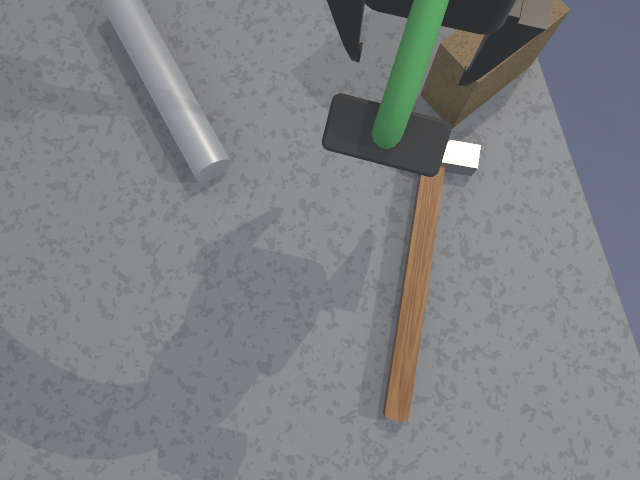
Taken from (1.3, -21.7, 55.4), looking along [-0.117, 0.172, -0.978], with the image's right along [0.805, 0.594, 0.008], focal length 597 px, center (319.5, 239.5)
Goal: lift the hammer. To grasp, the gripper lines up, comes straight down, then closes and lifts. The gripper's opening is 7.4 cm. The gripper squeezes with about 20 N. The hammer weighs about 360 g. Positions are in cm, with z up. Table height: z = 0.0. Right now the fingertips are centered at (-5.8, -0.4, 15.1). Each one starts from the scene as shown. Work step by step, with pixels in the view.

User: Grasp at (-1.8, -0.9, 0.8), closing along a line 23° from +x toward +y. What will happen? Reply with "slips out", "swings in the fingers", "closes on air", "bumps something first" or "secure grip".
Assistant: Open fingertips: (379, 160) and (455, 178)
Their height above the table: 0.8 cm
Way in: clear.
The fingers overlap it by 1.0 cm from their tips.
Width at the pads: 2.1 cm
Once gripped, the pads press on it head-on.
Weight: about 360 g
Center of mass: (434, 173), 0.1 cm horizontally from the middle of where it's gripped
The pads can hold that.
Answer: secure grip

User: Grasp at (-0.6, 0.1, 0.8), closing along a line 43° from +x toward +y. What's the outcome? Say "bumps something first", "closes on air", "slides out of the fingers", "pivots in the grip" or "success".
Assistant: Open fingertips: (395, 172) and (472, 164)
Their height above the table: 0.8 cm
Way in: a finger hits the hammer at (477, 155).
Answer: bumps something first

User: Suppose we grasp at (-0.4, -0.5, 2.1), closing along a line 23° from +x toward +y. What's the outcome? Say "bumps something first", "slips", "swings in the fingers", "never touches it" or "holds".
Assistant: Open fingertips: (396, 160) and (473, 179)
Their height above the table: 2.1 cm
Way in: clear.
Between the pads: nothing. They close 0.4 cm short of it.
Answer: never touches it

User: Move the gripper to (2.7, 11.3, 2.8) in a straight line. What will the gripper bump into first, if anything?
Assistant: Path of the gripper's tip: (409, 70) to (532, 91)
Height above the table: 15.1 cm to 2.8 cm
After 11.5 cm, a finger hits the box at (454, 61).
Answer: The box

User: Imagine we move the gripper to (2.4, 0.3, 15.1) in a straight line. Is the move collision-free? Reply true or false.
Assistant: Path of the gripper's tip: (409, 70) to (508, 125)
Height above the table: 15.1 cm to 15.1 cm
Nothing is in the way.
Answer: true

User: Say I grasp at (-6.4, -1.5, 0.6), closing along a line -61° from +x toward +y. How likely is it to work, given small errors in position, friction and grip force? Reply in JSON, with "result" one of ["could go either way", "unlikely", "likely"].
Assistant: Open fingertips: (370, 184) and (378, 112)
Their height above the table: 0.6 cm
Way in: clear.
Between the pads: nothing. They close 0.3 cm to the side of it.
Answer: {"result": "unlikely"}

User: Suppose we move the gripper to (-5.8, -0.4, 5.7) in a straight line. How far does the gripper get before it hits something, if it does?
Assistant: Path of the gripper's tip: (409, 70) to (392, 121)
Height above the table: 15.1 cm to 5.7 cm
Nothing is in the way.
Answer: All the way

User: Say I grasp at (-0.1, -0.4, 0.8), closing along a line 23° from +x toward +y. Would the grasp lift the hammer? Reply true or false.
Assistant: Open fingertips: (396, 166) and (472, 183)
Their height above the table: 0.8 cm
Way in: clear.
The fingers overlap it by 1.0 cm from their tips.
Width at the pads: 2.1 cm
Once gripped, the pads press on it head-on.
Weight: about 360 g
Center of mass: (434, 173), 0.2 cm horizontally from the middle of where it's gripped
The pads can hold that.
Answer: true
